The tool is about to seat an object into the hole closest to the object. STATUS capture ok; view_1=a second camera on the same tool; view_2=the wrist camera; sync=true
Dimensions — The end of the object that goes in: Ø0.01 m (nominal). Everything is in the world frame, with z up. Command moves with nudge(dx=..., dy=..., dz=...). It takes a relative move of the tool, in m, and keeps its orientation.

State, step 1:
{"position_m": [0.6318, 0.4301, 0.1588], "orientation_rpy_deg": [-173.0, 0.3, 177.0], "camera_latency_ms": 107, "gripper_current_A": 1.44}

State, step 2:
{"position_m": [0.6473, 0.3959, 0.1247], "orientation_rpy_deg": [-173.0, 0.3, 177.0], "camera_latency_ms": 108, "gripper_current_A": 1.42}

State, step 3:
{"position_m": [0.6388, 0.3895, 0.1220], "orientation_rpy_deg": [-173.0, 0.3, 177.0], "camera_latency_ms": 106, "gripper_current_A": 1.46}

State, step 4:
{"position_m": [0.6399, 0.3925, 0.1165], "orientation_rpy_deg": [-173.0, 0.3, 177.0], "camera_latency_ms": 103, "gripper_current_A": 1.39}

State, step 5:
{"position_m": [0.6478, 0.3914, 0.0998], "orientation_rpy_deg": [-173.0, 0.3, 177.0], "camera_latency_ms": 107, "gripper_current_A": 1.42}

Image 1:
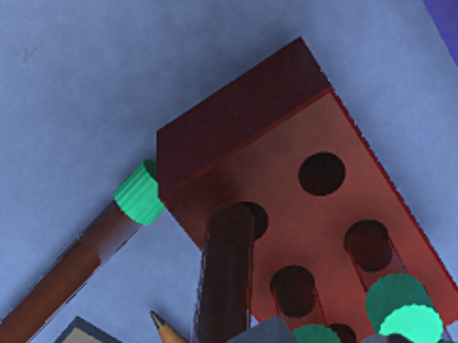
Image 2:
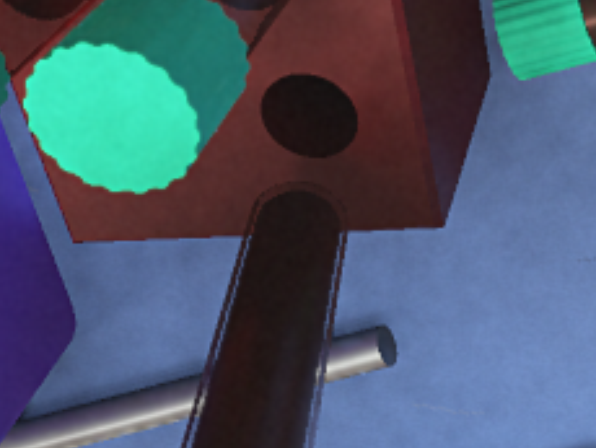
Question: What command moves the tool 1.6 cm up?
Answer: nudge(dx=0.0000, dy=0.0000, dz=0.0160)
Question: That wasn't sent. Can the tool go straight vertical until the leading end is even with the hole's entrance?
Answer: nudge(dx=0.0000, dy=0.0000, dz=-0.0093)
